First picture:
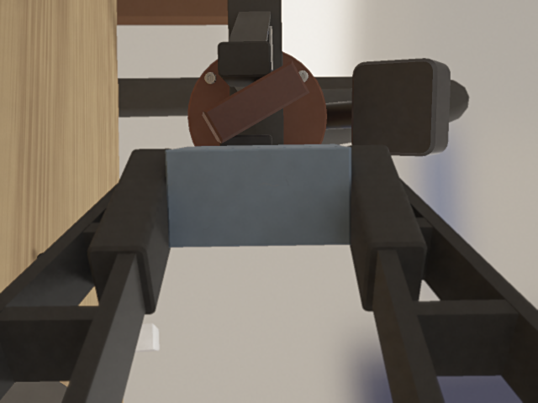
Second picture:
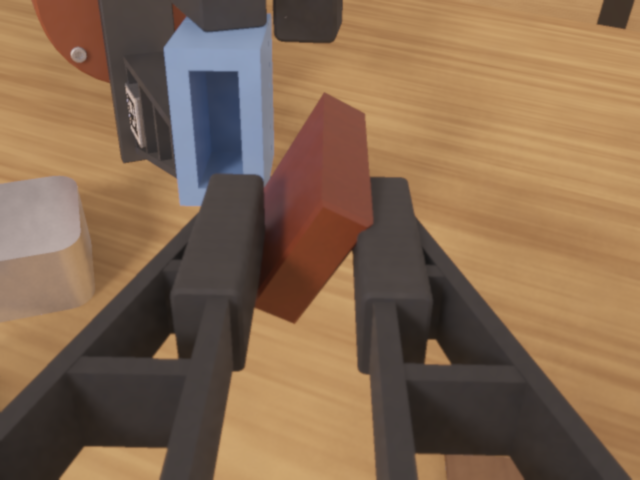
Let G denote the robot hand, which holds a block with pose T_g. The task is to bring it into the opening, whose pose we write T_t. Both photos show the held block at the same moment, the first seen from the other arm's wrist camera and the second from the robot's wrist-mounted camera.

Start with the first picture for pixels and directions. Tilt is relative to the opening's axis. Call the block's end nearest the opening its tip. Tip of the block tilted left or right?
Right
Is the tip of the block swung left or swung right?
It's swung right.
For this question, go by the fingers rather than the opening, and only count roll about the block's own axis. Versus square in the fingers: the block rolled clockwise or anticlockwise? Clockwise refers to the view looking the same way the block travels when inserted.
clockwise
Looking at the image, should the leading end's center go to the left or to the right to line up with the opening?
right
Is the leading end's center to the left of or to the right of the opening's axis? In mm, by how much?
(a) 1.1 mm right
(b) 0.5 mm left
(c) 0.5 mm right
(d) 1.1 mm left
d
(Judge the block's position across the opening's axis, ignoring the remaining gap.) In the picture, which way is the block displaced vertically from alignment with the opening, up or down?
Up
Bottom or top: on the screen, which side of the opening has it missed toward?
top
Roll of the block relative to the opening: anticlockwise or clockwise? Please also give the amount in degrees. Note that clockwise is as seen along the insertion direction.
clockwise, 28.8°
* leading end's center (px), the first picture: (257, 101)
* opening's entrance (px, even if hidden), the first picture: (261, 184)
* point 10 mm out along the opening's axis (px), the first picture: (262, 180)
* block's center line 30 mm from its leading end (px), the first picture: (246, 107)
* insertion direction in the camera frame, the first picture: [-0.01, 0.11, -0.99]
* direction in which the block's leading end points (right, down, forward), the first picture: [0.12, 0.11, -0.99]
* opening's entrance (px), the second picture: (217, 132)
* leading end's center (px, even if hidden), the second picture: (312, 150)
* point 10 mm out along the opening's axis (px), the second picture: (209, 154)
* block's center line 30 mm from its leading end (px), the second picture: (307, 258)
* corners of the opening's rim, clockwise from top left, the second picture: (188, 70), (238, 71), (244, 189), (198, 188)
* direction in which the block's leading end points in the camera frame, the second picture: [0.02, -0.62, 0.78]
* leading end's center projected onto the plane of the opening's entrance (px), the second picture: (313, 138)
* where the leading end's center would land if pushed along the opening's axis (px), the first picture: (256, 100)
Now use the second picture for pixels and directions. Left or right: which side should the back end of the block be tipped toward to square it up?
Left
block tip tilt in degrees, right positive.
-1.7
